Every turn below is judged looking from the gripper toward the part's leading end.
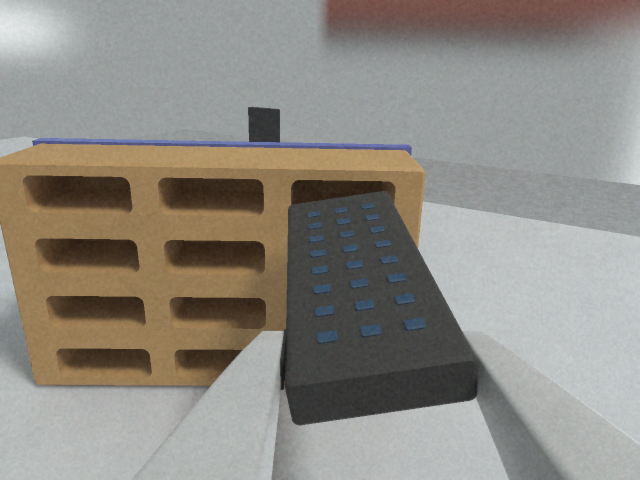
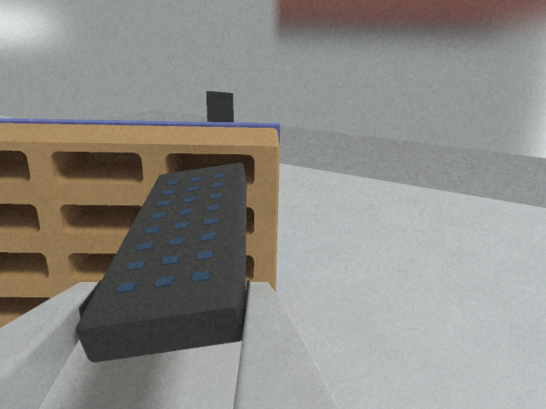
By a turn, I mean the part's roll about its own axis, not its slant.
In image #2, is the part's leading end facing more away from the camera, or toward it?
away

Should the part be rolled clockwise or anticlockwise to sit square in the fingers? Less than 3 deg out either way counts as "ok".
clockwise

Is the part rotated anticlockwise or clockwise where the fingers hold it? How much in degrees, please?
8 deg anticlockwise
